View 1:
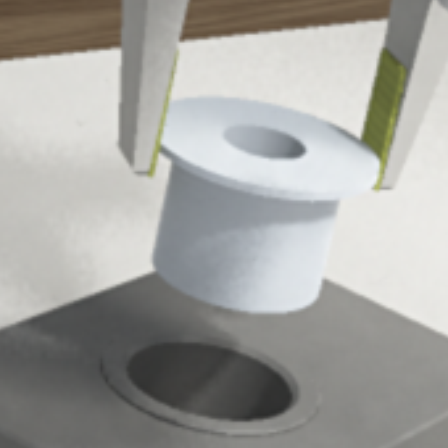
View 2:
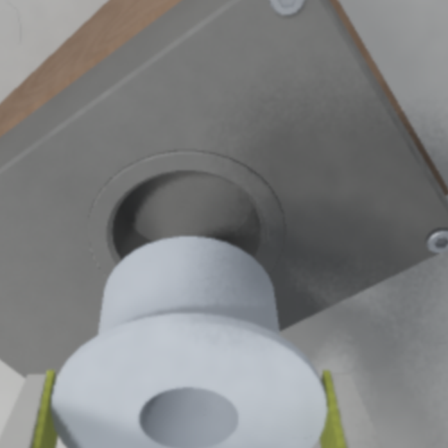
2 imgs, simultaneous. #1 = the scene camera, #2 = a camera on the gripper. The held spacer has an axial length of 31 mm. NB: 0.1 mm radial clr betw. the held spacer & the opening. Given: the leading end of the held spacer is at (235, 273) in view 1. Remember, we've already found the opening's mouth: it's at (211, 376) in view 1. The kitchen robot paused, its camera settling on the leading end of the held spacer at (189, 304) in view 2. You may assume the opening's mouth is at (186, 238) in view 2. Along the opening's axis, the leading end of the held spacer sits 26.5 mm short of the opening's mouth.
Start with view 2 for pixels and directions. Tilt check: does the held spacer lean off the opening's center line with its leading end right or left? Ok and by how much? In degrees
0°
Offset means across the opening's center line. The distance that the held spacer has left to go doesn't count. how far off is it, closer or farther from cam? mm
closer, 2.4 mm
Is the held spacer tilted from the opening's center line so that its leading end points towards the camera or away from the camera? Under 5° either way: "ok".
ok
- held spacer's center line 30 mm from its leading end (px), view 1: (263, 146)
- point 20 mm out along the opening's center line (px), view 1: (228, 295)
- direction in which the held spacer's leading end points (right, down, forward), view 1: [-0.20, 0.92, 0.33]
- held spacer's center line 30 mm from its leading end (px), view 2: (188, 415)
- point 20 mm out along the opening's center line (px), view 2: (186, 292)
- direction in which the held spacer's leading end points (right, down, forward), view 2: [0.01, -0.64, 0.77]
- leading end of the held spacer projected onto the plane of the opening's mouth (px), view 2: (188, 230)
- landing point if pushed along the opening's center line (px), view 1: (212, 381)
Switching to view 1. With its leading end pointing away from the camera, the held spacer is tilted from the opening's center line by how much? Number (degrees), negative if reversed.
0
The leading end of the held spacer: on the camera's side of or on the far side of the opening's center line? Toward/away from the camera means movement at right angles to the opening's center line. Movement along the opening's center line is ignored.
camera's side
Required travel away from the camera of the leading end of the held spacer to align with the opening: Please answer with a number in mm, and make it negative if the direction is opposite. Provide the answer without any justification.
2.5
